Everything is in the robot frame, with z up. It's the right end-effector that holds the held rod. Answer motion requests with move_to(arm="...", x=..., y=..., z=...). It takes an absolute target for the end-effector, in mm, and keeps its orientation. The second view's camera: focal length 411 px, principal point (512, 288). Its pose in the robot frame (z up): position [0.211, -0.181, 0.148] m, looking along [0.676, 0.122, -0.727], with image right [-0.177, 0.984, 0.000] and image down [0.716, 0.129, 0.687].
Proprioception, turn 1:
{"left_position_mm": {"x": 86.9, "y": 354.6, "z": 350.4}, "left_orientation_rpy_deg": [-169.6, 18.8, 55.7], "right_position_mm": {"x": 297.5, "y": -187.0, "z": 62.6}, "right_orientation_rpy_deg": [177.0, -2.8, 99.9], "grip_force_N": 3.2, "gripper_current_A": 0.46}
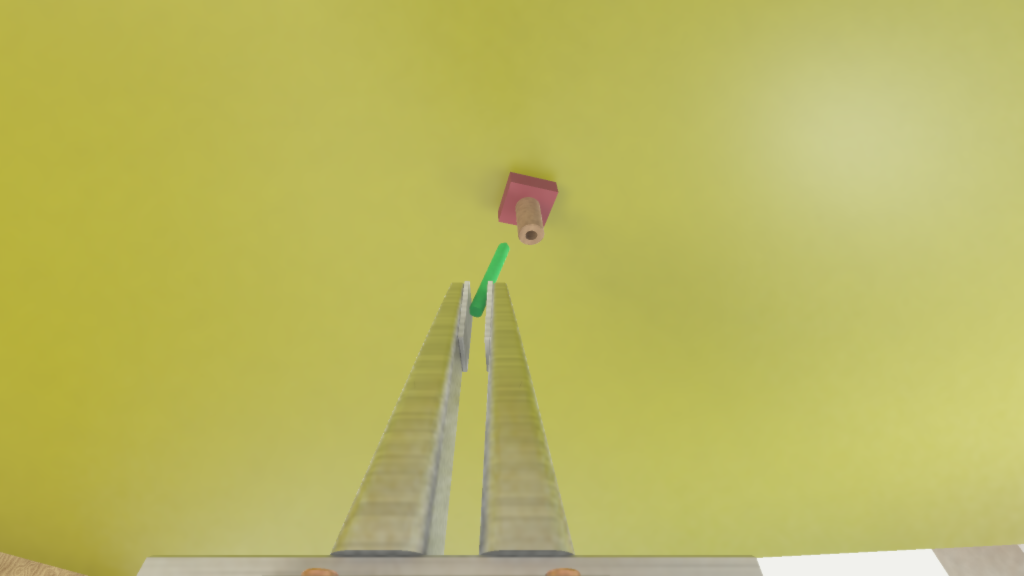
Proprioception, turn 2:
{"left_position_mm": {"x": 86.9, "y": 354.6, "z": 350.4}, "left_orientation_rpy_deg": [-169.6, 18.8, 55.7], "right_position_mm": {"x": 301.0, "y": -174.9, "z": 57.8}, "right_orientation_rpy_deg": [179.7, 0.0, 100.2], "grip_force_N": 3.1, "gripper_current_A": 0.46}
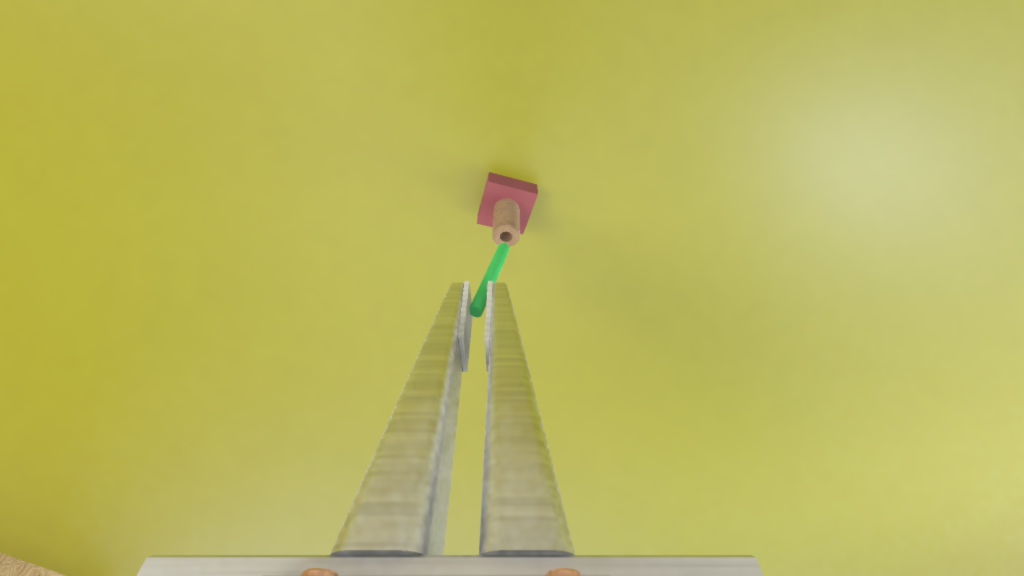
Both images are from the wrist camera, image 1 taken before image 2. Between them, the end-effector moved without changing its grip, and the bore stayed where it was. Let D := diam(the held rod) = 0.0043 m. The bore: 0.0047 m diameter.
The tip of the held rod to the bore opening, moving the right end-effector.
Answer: move_to(arm="right", x=301.0, y=-174.8, z=53.6)
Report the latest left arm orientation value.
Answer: [-169.6, 18.8, 55.7]
